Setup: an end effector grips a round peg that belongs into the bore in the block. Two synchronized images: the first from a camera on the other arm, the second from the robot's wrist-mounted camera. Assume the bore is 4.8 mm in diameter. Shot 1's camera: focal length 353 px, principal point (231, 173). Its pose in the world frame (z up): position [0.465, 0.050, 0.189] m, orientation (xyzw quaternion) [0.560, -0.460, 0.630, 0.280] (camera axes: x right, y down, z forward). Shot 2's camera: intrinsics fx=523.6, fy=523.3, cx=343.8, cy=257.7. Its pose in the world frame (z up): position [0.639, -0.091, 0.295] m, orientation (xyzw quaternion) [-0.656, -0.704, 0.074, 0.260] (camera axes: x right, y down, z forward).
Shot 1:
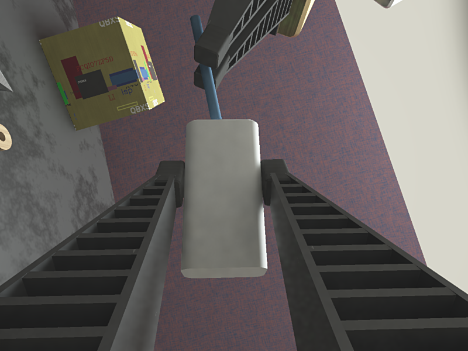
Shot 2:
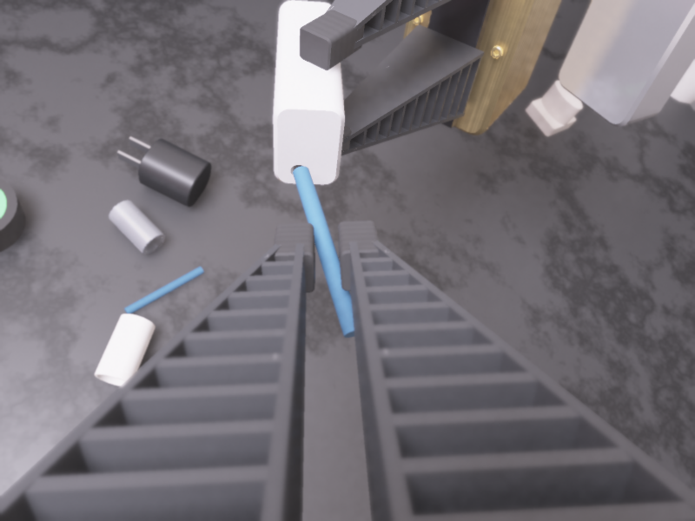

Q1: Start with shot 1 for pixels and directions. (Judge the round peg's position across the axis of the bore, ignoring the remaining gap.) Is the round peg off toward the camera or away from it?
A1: toward

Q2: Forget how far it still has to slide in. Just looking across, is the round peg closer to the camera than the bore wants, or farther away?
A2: closer

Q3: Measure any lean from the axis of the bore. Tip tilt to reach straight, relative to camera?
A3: 15° toward the camera.

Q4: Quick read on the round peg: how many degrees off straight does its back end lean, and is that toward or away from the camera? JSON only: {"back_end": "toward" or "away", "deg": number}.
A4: {"back_end": "toward", "deg": 15}

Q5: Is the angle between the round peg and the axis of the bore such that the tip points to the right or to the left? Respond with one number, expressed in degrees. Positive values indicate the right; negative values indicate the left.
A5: 11
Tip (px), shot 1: (216, 120)
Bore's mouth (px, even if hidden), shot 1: (202, 134)
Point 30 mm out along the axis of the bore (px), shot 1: (203, 77)
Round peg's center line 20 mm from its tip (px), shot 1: (207, 76)
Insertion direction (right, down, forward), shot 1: [0.02, 0.90, -0.43]
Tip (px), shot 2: (300, 171)
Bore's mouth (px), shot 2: (298, 171)
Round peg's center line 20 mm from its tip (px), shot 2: (320, 233)
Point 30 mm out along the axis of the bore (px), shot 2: (298, 251)
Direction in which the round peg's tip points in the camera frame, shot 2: [-0.29, -0.86, 0.42]
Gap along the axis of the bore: 6.5 mm
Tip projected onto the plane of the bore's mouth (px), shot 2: (300, 155)
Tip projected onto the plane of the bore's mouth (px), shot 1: (216, 133)
